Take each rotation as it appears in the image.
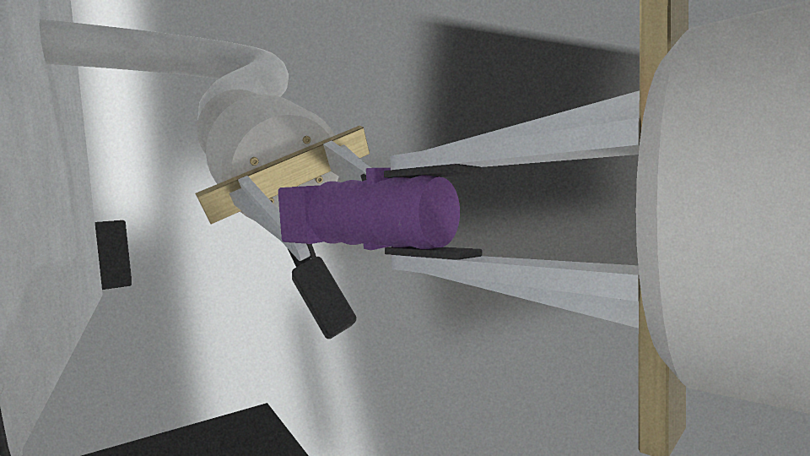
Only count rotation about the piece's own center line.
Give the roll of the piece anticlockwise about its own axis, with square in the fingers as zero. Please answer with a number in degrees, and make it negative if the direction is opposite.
4

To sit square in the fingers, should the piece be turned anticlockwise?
No
